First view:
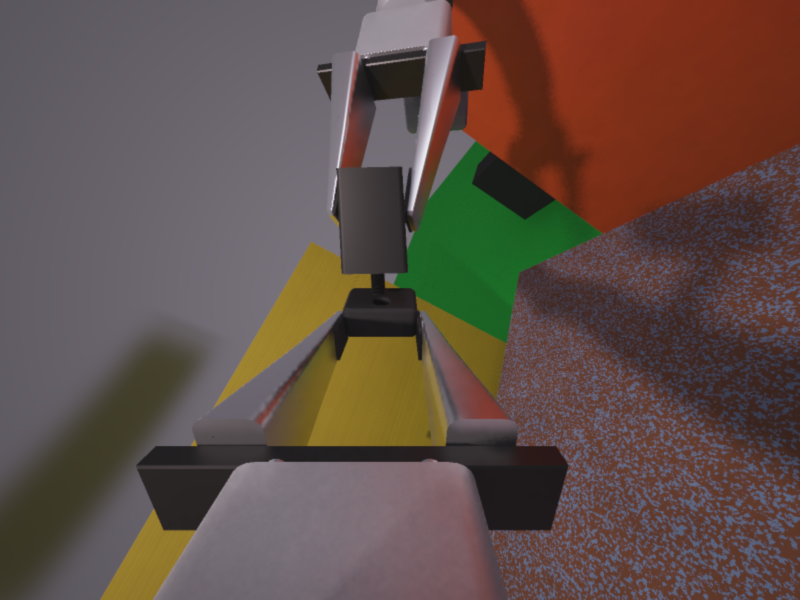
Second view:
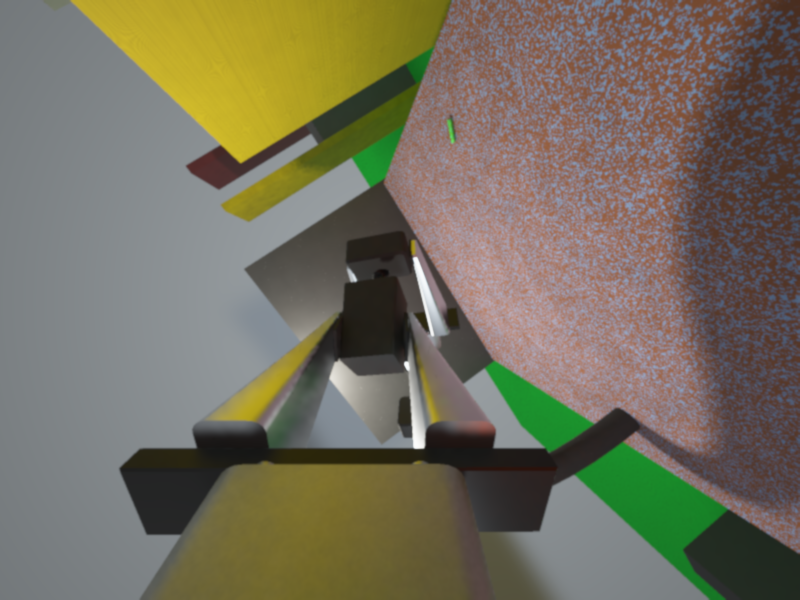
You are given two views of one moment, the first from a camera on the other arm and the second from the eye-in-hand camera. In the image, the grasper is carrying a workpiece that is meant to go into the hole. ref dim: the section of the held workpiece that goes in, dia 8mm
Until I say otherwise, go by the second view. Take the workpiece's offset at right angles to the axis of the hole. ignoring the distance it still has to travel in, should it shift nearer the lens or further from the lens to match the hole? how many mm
further from the lens, 2.9 mm
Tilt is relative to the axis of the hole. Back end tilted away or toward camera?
toward
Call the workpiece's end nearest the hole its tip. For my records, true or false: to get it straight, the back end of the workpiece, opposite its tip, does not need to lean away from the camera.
False
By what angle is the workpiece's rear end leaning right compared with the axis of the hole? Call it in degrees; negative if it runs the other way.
-3
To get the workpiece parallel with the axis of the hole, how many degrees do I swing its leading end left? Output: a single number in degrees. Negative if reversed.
3
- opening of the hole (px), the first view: [381, 301]
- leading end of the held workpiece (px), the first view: [378, 293]
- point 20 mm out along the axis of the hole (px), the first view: [380, 266]
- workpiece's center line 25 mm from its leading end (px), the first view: [376, 247]
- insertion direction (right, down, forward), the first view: [0.00, 0.88, 0.47]
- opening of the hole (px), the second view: [382, 273]
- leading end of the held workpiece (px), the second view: [378, 274]
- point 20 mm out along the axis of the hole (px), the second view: [383, 299]
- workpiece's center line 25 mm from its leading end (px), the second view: [376, 307]
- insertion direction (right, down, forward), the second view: [-0.04, -0.88, 0.47]
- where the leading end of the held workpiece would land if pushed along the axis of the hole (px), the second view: [378, 270]
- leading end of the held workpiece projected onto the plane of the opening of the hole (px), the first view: [378, 298]
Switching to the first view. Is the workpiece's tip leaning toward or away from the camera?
It's leaning toward the camera.
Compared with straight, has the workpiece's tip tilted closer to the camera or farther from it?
Closer to the camera.
